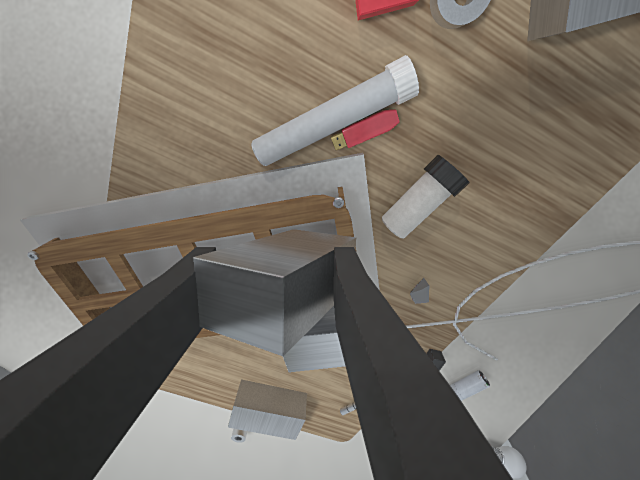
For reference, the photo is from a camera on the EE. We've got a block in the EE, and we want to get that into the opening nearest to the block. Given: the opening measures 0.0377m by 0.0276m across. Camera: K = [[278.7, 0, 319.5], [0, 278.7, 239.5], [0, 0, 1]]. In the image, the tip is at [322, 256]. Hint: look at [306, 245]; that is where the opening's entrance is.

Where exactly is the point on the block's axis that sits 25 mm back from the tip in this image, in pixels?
[298, 269]
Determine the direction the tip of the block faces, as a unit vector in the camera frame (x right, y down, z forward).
[0.43, -0.18, 0.89]
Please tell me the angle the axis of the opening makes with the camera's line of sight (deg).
30
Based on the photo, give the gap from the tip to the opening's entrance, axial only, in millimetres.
18.3
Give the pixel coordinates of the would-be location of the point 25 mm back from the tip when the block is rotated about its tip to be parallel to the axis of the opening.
[321, 286]
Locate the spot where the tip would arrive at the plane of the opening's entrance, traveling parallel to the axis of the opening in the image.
[322, 239]
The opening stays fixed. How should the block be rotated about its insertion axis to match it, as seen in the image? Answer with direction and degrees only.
counterclockwise 10 degrees
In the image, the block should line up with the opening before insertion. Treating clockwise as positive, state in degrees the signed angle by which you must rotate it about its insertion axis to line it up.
-10°
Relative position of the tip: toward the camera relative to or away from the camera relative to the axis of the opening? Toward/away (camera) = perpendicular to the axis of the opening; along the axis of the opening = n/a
Toward
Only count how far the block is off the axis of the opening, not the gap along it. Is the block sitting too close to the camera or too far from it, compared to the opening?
Too close
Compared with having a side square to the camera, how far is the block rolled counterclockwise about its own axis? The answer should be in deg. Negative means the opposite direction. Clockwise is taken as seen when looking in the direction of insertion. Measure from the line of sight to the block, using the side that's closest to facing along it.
-35
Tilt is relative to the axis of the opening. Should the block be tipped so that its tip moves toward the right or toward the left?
Its tip should move toward the left.
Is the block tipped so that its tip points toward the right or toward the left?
Its tip points toward the right.
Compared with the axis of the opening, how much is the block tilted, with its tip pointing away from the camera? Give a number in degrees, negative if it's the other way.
15
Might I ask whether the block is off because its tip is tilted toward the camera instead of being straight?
No
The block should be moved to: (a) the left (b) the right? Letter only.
a
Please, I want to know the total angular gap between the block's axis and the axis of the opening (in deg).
29
